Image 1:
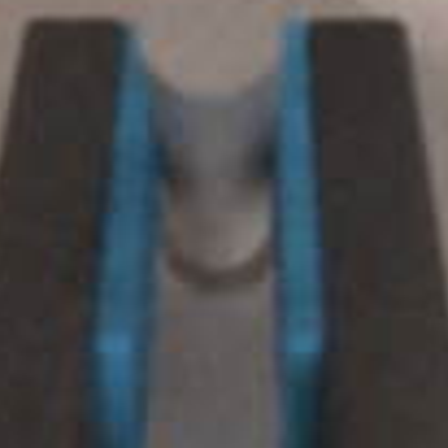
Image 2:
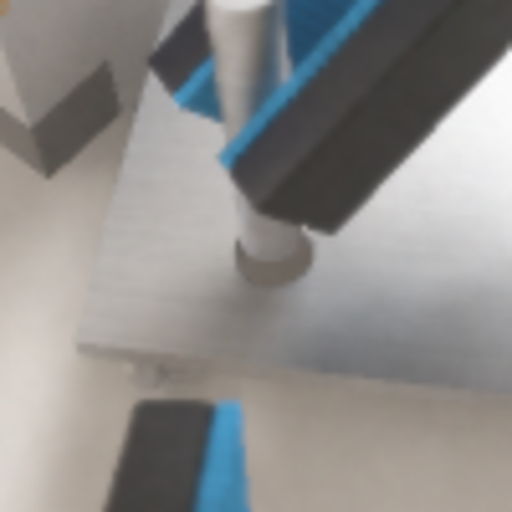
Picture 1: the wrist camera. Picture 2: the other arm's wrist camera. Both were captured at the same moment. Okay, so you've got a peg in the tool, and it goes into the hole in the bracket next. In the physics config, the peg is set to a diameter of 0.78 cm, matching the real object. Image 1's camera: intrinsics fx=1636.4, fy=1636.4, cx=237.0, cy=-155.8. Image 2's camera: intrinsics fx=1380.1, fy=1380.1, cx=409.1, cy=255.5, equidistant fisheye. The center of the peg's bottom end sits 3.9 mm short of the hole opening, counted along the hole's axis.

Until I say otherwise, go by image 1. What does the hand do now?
It's lined up and straight, so slide it straight in.
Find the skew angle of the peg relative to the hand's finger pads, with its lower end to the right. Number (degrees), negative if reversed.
0
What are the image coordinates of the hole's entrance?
x=218, y=231
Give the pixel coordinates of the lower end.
x=219, y=219
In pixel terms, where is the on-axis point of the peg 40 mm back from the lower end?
x=211, y=63
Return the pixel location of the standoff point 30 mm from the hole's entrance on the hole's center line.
x=213, y=128
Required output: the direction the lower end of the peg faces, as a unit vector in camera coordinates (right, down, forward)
[0.00, 0.43, 0.90]
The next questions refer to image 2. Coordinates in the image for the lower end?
x=271, y=235
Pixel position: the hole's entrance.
x=274, y=251
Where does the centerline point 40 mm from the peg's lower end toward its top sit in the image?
x=246, y=25
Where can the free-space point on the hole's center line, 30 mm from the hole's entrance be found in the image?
x=256, y=109
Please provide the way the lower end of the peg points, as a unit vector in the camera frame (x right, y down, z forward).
[-0.02, 0.52, 0.85]
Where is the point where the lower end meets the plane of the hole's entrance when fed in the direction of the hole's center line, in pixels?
x=273, y=251
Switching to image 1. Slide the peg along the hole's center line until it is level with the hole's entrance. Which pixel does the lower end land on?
x=219, y=230
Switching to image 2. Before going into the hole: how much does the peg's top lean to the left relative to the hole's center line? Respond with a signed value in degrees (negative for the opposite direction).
0
